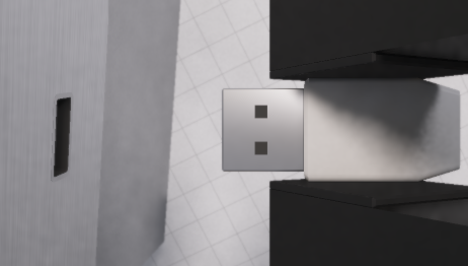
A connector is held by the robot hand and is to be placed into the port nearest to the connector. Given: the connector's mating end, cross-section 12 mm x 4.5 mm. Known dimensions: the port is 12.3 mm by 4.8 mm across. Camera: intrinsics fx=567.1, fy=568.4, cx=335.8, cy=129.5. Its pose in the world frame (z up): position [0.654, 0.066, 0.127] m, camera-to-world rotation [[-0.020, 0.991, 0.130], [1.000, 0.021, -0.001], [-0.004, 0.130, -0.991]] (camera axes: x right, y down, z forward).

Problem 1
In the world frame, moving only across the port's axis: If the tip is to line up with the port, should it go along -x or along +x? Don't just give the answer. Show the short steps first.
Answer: Move toward the bottom of the picture ≈ 3.6 mm, along [0.98, -0.08, 0.17]
Move to the far side ≈ 6.2 mm, along [0.17, -0.01, -0.99]
x: 3.6 × 0.98 + 6.2 × 0.17 = 4.6 mm
Answer: +x
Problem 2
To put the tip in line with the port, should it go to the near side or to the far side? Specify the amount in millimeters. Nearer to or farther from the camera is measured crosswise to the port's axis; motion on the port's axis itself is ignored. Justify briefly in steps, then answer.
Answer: Tip at (224, 129), port at (62, 136)
Gap along the axis ≈ 26.5 mm
Pushed straight in, it lands at (45, 111)
Its miss has a component of 19.6 px to the near side
Scale that way ≈ 3.18 px/mm
Offset = 19.6 / 3.18 = 6.2 mm
Answer: far side, 6.2 mm
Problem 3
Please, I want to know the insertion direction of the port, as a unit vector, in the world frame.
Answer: [-0.09, -1.00, 0.00]
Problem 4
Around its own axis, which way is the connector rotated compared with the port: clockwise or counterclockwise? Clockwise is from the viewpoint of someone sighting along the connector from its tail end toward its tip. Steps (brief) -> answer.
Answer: Across its tip, its midline runs from (224, 170) to (224, 89)
Matched to the port, that would run from (226, 169) to (223, 89)
So it's rolled about 7° clockwise
Answer: clockwise
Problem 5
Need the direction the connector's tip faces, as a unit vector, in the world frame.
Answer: [0.02, -1.00, -0.01]
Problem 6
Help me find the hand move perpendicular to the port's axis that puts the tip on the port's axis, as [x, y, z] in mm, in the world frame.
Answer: [4.6, -0.4, -5.4]
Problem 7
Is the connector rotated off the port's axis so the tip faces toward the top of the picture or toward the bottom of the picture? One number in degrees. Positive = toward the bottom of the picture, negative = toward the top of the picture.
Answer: 6
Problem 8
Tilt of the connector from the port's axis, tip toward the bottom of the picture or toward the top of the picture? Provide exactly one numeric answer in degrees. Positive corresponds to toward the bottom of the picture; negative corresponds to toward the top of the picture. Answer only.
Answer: 6
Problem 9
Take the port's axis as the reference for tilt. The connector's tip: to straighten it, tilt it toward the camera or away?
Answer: Toward, by 2°.
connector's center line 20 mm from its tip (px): (360, 129)
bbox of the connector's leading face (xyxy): [221, 88, 228, 171]
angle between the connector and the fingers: 55°
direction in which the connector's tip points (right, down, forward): [-1.00, 0.00, 0.02]
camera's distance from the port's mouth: 10.0 cm
